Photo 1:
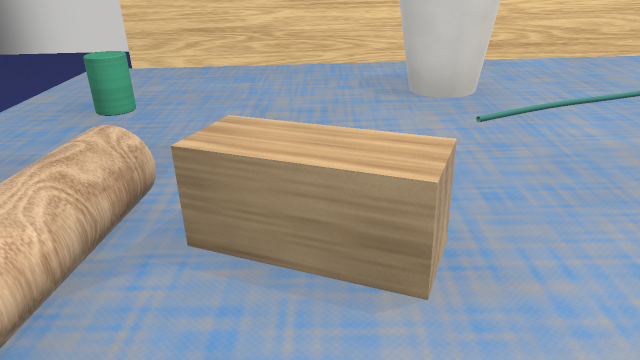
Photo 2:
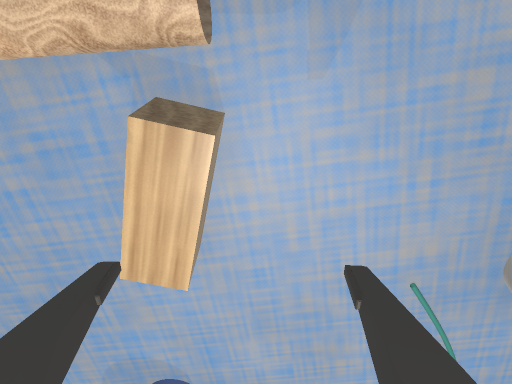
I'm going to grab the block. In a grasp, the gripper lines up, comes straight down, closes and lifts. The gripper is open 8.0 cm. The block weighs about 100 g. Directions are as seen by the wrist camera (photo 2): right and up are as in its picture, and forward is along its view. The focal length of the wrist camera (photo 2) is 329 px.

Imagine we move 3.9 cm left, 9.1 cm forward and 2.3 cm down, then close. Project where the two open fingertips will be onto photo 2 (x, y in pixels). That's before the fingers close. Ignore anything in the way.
[118, 270] and [244, 272]

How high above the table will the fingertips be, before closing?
2.9 cm

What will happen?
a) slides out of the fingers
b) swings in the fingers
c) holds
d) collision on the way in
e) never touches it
a
